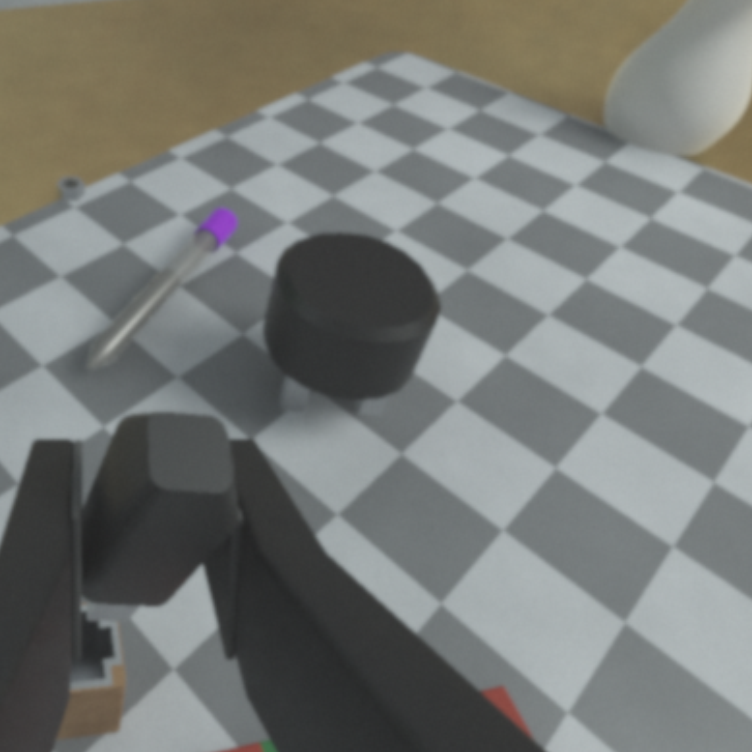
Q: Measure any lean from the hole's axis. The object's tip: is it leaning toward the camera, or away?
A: away
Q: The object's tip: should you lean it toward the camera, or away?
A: toward
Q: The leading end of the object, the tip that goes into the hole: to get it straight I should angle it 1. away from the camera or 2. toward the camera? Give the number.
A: 2
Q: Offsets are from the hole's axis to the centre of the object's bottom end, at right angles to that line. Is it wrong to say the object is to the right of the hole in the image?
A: No
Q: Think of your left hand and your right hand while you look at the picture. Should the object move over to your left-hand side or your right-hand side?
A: It should move over to the left-hand side.
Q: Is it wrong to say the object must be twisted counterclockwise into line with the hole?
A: No
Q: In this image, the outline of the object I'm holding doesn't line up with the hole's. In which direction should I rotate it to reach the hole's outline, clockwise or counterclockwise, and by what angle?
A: Counterclockwise, 5.5°.
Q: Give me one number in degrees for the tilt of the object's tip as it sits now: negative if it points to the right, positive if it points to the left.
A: +8.9°
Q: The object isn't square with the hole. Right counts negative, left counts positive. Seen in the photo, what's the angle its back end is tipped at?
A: -8.9°
